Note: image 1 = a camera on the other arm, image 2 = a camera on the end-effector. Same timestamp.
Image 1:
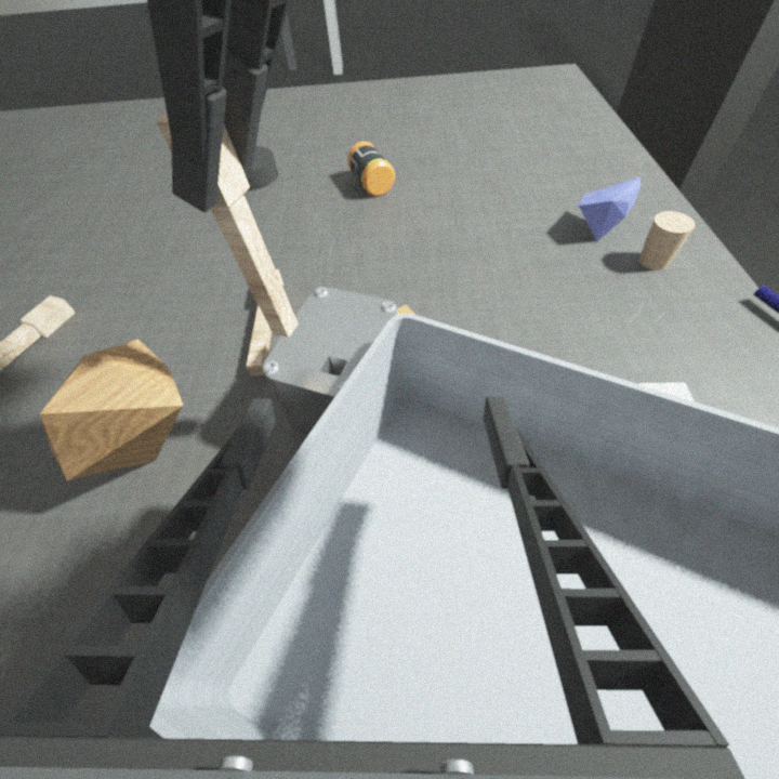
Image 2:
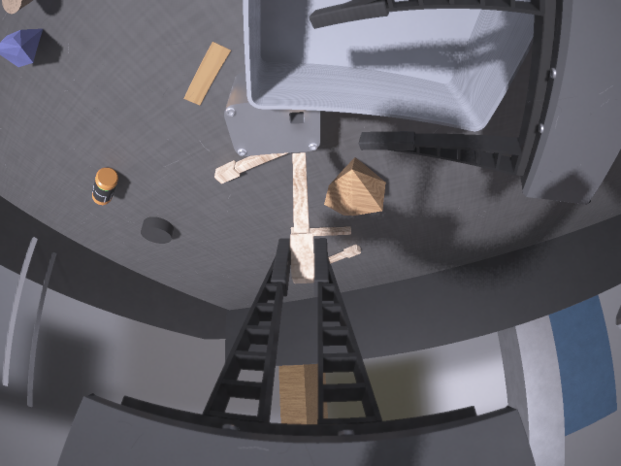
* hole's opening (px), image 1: (334, 366)
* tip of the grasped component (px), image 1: (285, 328)
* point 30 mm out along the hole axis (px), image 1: (322, 320)
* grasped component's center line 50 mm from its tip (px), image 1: (238, 228)
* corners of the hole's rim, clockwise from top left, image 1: (328, 355), (348, 360), (339, 376), (319, 371)
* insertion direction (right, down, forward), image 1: [0.06, 0.59, 0.81]
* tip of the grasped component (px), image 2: (299, 157)
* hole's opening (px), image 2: (297, 117)
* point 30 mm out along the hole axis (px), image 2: (297, 146)
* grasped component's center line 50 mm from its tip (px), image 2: (301, 220)
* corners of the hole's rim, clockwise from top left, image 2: (289, 112), (304, 111), (304, 123), (290, 124)
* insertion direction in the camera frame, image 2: [-0.05, -0.87, 0.50]
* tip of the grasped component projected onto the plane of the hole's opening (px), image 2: (298, 139)
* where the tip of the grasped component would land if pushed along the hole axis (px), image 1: (294, 356)

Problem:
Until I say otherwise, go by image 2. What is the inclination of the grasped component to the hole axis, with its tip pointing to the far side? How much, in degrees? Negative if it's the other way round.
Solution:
-5

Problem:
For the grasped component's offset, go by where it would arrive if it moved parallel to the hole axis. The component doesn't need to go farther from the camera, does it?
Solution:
No, it doesn't.

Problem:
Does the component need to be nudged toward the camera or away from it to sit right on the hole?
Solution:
Toward it

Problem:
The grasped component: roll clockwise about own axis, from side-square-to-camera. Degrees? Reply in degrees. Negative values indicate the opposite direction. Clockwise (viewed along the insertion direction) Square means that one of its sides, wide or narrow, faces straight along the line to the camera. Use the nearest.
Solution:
-2

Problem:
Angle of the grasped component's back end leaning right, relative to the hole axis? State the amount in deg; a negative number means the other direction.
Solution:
0
